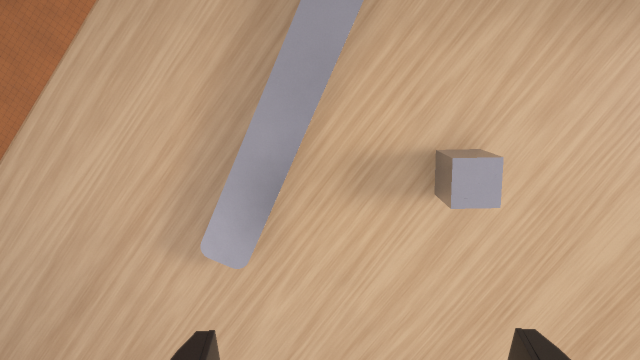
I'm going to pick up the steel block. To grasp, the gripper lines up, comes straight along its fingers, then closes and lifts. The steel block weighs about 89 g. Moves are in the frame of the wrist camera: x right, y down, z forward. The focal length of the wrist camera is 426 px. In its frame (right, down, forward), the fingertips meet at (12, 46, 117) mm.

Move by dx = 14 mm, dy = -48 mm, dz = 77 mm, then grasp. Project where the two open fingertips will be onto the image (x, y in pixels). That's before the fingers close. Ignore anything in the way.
(290, 176) and (466, 174)

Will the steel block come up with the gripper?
No.

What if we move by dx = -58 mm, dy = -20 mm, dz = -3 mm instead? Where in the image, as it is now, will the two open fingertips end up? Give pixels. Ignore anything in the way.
(1, 277) and (299, 275)

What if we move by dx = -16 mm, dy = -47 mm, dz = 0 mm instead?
(158, 174) and (450, 171)
